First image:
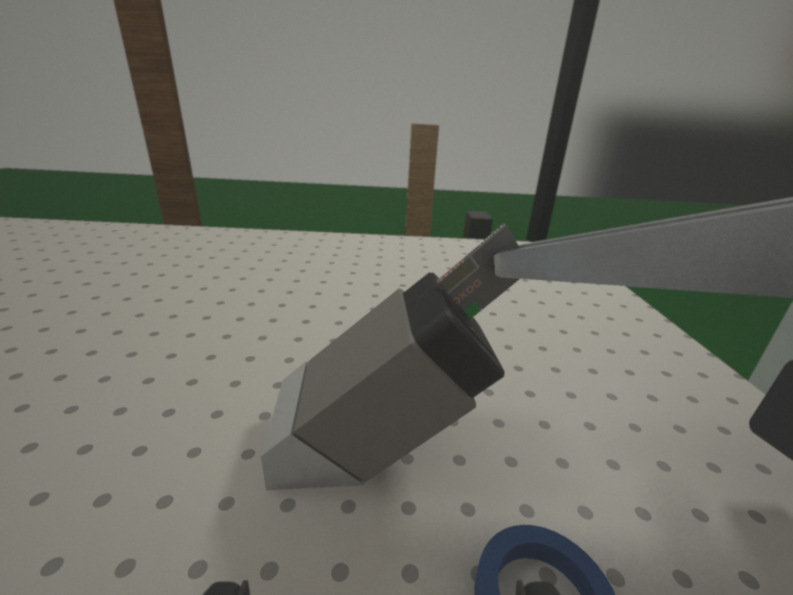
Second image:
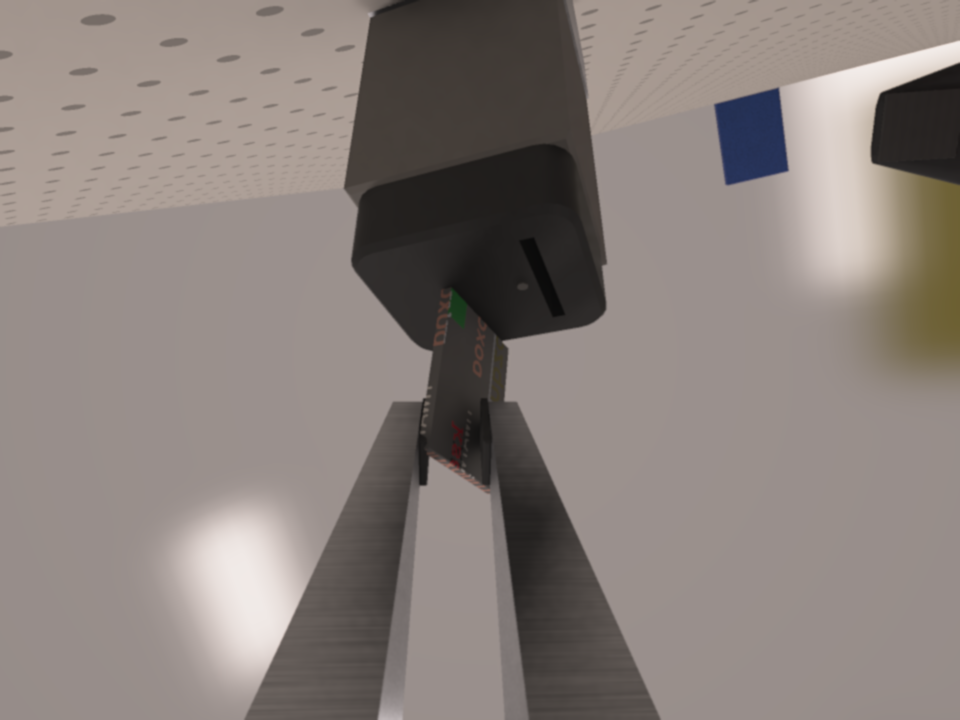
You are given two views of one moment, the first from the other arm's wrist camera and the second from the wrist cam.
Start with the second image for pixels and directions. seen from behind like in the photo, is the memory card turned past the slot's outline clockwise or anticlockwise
anticlockwise
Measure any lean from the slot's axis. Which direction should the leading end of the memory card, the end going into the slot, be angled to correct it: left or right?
left
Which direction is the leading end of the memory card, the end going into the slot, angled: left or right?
right
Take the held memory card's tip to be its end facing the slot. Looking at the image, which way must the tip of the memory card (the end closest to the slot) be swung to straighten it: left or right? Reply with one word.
left
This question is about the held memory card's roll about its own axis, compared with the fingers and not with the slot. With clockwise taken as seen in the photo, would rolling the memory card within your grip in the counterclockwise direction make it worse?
Yes
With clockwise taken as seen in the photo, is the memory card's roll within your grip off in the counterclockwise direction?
Yes
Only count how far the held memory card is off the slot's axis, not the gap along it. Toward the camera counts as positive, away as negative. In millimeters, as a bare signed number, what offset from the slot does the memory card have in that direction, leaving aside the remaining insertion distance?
-12
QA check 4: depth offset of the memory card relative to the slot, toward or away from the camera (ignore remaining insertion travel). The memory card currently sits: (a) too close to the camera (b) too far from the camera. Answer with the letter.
b
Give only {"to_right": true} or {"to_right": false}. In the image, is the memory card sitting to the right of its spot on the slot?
{"to_right": false}
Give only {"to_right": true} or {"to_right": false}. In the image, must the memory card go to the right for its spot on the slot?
{"to_right": true}
